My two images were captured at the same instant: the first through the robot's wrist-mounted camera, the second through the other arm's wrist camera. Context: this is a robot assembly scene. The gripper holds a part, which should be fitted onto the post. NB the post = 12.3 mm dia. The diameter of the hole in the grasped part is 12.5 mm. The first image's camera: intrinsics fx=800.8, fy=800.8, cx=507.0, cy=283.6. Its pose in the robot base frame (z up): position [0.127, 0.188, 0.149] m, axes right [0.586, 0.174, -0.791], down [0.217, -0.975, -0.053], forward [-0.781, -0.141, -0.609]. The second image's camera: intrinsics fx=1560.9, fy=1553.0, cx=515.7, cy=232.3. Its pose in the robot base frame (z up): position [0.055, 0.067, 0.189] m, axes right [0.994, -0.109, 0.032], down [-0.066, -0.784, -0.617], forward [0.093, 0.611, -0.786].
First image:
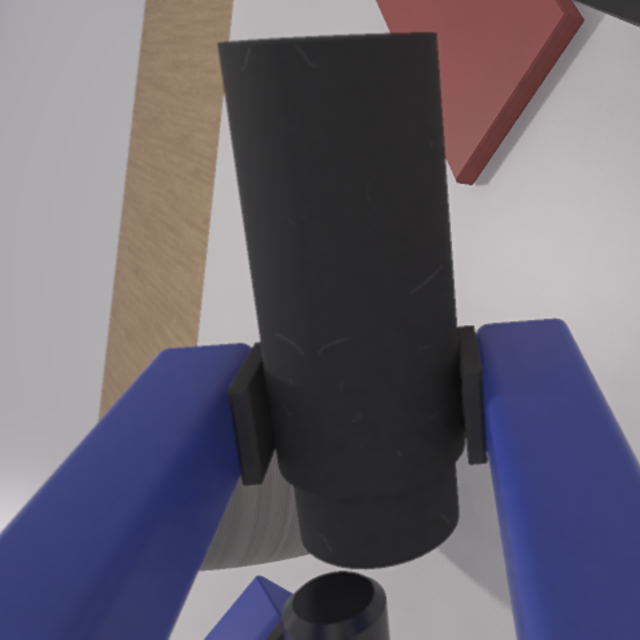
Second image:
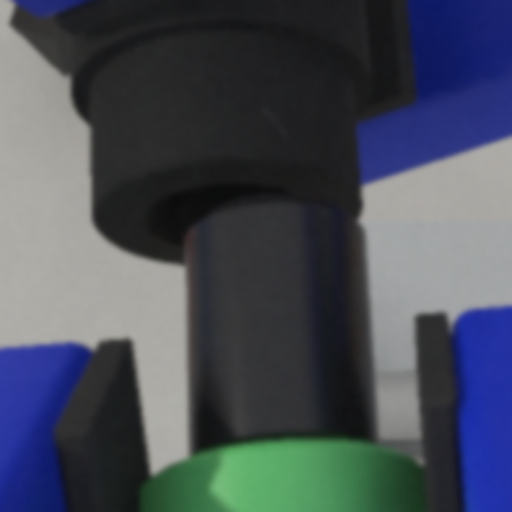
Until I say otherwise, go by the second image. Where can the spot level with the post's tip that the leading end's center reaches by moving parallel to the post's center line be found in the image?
[231, 274]

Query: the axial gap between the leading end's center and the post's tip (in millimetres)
4.5

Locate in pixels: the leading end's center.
[229, 218]

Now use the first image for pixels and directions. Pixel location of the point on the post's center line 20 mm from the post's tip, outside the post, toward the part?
[316, 445]

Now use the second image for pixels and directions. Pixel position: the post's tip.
[275, 222]

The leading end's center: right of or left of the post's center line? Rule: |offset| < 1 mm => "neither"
Left

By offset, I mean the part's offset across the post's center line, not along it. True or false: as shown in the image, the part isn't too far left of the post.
False

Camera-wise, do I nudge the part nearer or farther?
nearer

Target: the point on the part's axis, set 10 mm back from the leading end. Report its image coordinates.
[224, 100]

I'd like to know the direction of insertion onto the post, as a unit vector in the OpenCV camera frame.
[0.10, 0.92, -0.39]

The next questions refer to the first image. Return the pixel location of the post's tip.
[333, 596]

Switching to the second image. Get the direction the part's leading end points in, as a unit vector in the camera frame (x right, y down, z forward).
[0.11, 0.92, -0.38]

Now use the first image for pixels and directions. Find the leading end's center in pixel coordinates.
[381, 522]

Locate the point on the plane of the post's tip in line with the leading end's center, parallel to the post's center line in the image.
[384, 552]
